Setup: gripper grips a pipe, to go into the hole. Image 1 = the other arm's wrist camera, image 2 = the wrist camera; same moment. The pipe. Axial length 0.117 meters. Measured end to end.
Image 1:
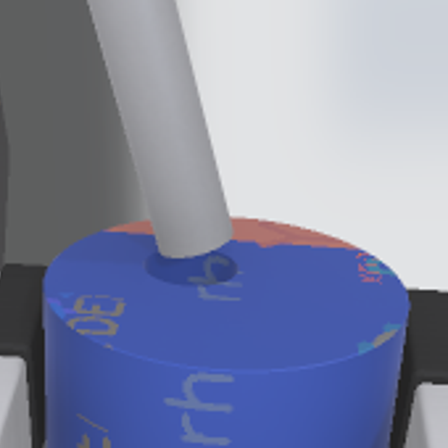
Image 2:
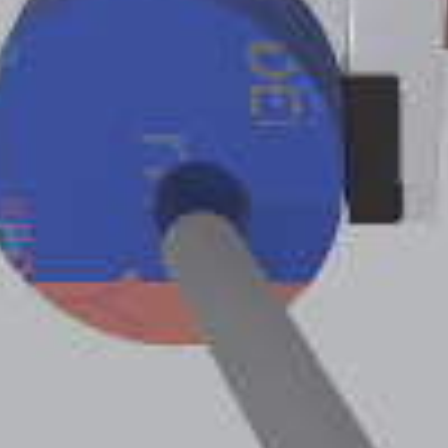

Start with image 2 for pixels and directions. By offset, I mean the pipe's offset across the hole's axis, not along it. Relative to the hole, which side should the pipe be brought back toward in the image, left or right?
Left
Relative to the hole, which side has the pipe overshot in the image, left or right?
Right
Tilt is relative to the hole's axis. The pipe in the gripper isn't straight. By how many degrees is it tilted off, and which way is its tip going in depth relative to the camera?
5°, tip away from the camera
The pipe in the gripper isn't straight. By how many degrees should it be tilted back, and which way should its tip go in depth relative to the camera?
5°, tip toward the camera
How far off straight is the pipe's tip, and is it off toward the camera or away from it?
5°, away from the camera
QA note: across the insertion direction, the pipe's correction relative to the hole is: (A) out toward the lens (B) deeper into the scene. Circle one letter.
A
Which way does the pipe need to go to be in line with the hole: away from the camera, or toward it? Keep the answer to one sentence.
It needs to go toward the camera.
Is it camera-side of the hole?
No.
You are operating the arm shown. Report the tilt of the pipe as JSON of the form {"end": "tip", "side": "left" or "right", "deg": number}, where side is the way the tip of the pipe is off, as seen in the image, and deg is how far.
{"end": "tip", "side": "left", "deg": 16}
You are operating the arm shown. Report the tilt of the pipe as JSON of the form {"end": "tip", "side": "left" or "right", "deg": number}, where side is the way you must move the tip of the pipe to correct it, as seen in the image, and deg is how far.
{"end": "tip", "side": "right", "deg": 16}
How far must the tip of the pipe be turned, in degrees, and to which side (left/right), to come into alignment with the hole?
16 degrees, right
